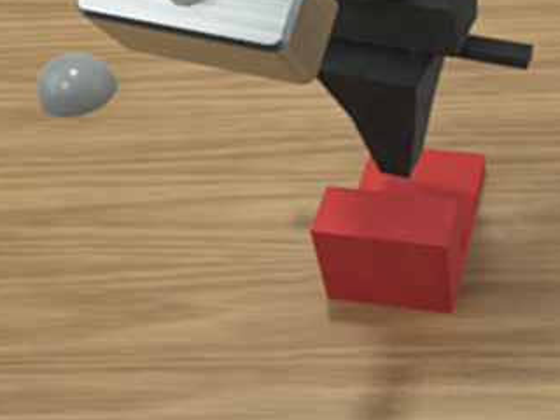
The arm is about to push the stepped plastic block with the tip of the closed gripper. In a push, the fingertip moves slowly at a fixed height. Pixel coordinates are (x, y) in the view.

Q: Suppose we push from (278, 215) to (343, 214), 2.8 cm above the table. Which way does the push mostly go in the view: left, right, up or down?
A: right

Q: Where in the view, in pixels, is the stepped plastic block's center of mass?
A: (400, 231)

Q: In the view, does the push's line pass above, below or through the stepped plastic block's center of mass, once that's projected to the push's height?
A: Through it

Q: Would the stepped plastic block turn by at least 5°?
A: No
